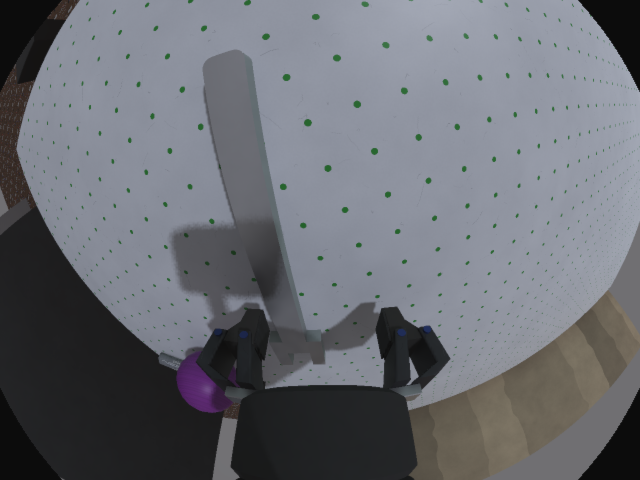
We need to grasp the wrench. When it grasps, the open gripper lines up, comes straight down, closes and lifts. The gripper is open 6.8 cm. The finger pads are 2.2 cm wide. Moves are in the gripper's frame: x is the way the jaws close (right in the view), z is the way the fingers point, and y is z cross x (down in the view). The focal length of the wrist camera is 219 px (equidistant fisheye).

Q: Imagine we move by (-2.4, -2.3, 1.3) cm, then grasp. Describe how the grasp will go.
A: It's held firmly, and lifts cleanly.
